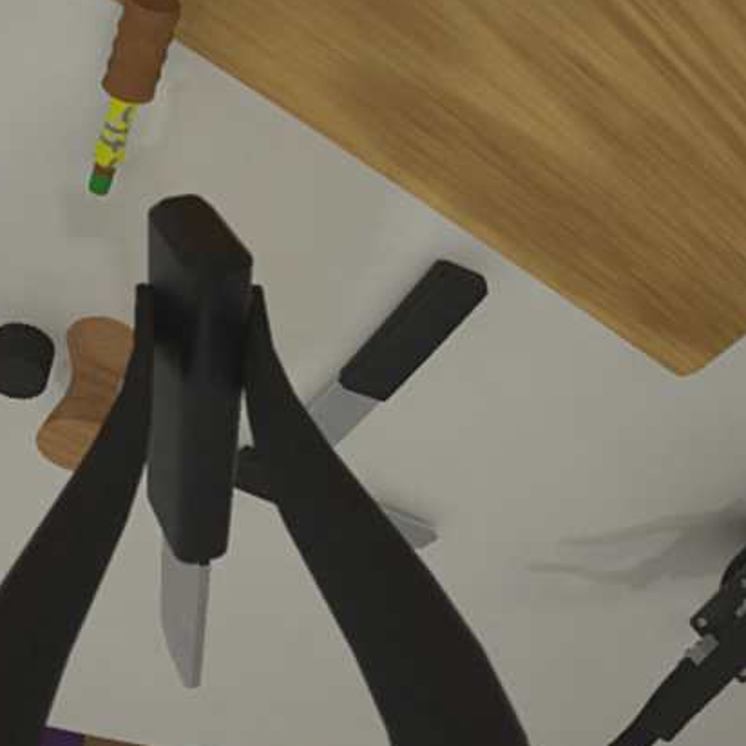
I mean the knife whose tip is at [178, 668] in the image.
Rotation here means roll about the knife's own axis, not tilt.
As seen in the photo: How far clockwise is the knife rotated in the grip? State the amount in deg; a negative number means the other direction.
-18
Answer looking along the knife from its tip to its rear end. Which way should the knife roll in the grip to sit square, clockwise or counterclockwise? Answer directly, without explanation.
counterclockwise
